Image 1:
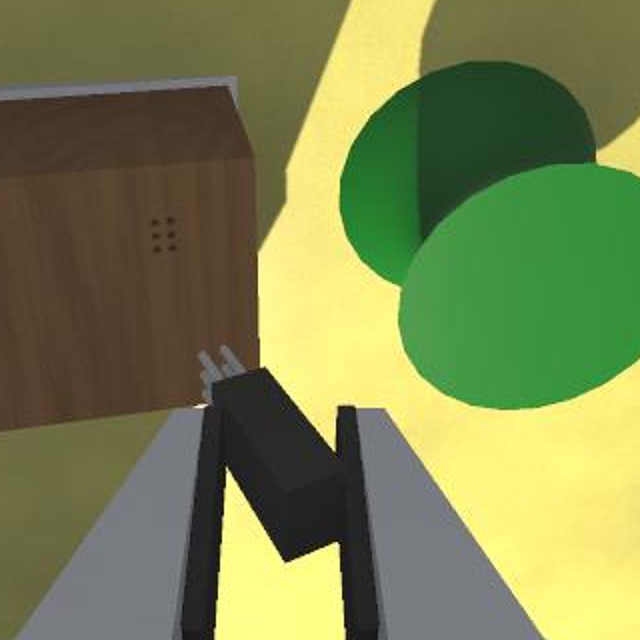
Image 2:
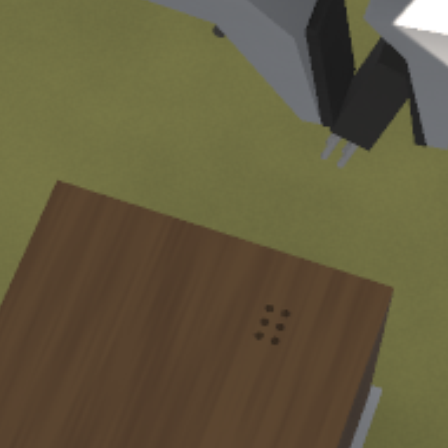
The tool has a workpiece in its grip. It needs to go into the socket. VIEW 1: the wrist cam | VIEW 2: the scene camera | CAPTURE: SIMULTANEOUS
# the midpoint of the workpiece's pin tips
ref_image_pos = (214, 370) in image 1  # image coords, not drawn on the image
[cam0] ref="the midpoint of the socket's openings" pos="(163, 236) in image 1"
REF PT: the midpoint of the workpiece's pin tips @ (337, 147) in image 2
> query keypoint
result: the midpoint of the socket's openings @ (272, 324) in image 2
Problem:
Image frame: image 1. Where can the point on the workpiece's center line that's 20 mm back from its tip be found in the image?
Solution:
(294, 485)

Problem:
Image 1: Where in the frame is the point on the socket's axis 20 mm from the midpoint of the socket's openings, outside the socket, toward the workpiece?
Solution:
(171, 306)

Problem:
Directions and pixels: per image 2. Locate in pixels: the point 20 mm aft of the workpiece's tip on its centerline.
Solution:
(393, 68)

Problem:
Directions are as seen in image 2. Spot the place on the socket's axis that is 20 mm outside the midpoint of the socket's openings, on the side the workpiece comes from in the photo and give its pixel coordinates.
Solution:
(283, 255)

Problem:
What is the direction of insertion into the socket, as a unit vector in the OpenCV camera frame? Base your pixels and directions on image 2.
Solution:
[-0.03, 0.53, 0.85]

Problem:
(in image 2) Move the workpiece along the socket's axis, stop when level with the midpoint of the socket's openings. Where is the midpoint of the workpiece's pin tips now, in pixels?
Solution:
(309, 299)

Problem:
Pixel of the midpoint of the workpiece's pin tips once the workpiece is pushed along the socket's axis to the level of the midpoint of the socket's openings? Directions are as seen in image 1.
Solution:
(185, 201)

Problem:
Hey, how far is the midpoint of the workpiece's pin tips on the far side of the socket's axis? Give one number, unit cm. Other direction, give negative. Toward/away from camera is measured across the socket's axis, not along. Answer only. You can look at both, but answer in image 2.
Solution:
0.53

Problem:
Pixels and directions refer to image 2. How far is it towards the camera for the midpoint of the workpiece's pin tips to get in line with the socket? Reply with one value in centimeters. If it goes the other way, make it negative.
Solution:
0.53
